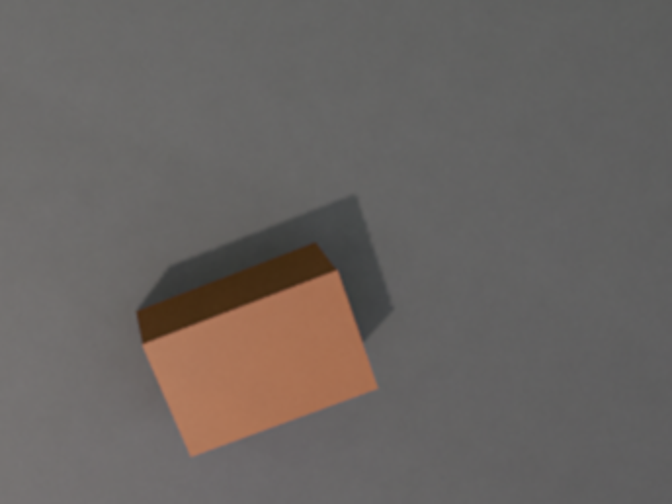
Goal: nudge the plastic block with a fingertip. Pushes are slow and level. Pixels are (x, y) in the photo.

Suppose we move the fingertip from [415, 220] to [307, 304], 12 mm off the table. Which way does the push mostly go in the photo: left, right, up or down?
left

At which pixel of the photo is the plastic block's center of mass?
[253, 348]

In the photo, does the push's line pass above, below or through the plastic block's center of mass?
Through it

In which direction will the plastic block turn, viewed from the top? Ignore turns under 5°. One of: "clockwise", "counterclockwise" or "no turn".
no turn
